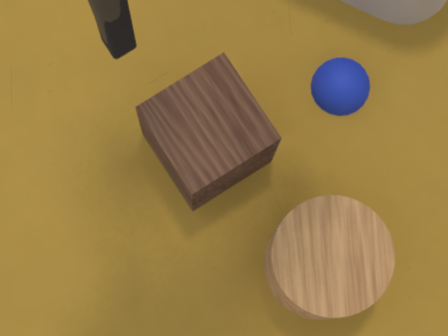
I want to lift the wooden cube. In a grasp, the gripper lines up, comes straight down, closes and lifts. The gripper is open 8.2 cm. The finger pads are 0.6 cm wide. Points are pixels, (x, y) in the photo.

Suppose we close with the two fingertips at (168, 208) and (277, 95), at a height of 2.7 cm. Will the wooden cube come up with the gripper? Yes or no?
Yes
